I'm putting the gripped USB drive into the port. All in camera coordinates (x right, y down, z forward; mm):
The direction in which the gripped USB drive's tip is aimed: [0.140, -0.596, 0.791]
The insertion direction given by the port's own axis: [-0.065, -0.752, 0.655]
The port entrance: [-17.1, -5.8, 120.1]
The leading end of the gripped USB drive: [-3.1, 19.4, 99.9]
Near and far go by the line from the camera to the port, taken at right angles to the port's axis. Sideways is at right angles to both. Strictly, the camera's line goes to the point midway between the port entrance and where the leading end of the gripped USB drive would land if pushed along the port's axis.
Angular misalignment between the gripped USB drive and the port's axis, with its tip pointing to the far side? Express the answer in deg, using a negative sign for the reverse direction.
11

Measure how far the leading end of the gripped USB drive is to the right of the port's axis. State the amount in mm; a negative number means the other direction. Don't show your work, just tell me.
11.9

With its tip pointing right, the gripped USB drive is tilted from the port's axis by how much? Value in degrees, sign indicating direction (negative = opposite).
12
